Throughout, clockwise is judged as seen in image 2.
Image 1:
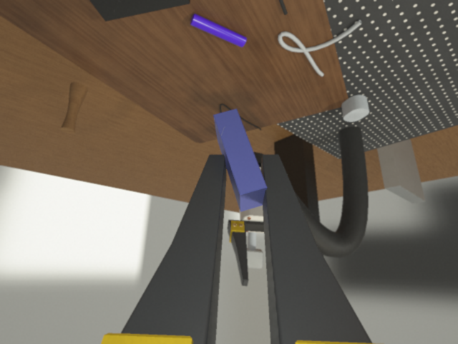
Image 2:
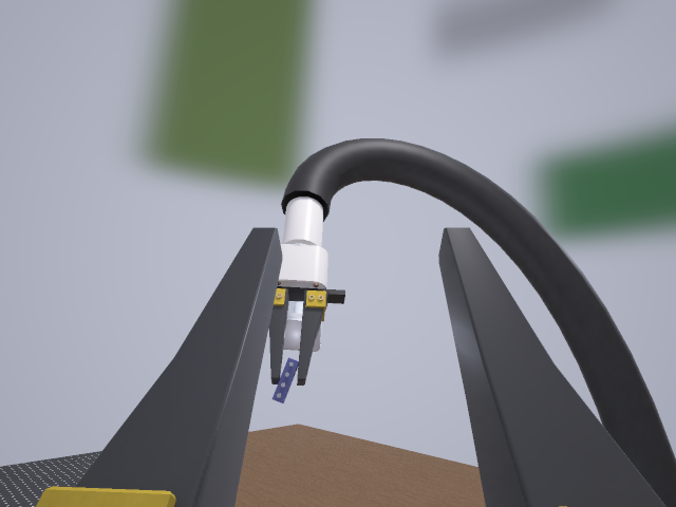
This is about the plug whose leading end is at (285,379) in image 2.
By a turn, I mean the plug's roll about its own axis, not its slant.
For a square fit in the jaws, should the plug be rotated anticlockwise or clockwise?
Anticlockwise
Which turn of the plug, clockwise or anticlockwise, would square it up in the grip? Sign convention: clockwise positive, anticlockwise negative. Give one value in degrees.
-18
